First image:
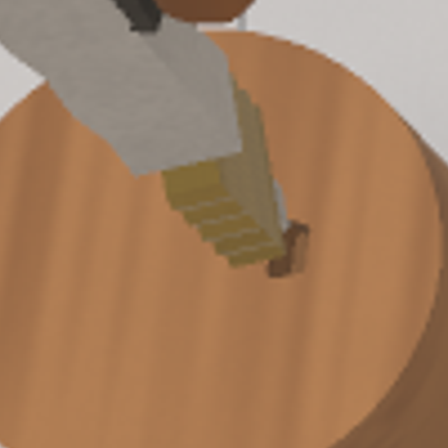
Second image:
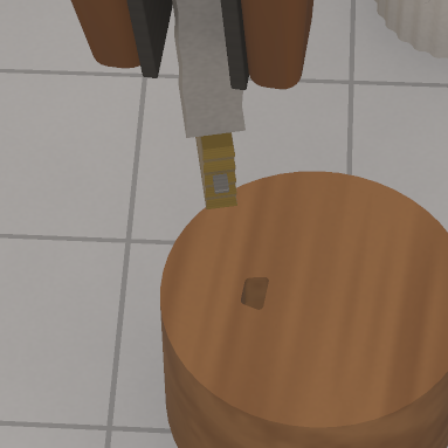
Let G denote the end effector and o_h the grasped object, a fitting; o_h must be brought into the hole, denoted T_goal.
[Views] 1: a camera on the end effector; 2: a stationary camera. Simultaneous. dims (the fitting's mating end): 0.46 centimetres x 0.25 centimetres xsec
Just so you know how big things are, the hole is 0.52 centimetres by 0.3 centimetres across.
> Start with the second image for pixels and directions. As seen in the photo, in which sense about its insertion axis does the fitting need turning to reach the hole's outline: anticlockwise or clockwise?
clockwise
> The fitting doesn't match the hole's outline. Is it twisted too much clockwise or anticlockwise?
anticlockwise
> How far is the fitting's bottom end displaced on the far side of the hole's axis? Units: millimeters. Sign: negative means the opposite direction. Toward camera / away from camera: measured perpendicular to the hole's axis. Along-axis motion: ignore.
2.7
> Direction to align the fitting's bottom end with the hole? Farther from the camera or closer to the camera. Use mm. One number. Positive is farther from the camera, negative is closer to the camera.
-2.7
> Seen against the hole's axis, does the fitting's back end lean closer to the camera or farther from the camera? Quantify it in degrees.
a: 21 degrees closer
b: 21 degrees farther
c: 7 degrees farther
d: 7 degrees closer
d
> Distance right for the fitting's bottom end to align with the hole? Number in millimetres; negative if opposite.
4.7
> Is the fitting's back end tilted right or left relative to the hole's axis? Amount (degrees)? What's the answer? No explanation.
Left, 1 degree
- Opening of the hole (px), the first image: (289, 248)
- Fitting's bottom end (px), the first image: (270, 213)
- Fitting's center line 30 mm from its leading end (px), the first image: (107, 33)
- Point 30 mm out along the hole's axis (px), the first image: (139, 142)
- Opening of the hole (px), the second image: (254, 292)
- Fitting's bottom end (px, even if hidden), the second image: (216, 188)
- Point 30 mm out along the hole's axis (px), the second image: (255, 145)
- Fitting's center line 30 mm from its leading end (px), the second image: (208, 46)
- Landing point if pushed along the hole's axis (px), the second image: (218, 275)
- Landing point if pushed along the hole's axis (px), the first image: (349, 271)
